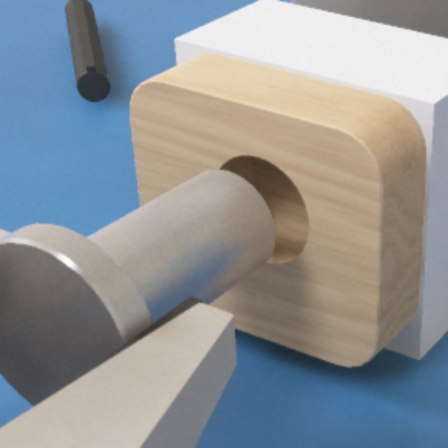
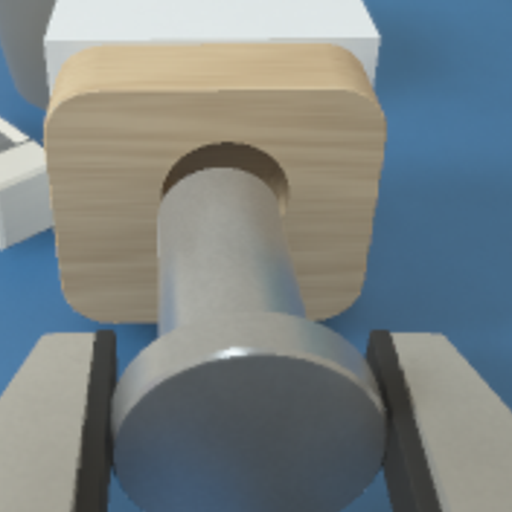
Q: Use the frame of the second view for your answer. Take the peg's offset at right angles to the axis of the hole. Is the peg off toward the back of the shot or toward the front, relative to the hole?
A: Toward the front
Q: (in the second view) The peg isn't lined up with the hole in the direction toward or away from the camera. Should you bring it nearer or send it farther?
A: Farther
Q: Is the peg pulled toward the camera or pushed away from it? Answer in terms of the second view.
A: pulled
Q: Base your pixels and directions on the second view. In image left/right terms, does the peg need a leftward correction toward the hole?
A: No
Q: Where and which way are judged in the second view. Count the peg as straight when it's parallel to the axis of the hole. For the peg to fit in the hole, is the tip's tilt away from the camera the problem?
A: Yes
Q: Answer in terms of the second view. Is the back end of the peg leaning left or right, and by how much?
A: Right, 2°
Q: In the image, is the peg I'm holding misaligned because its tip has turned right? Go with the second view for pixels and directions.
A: No
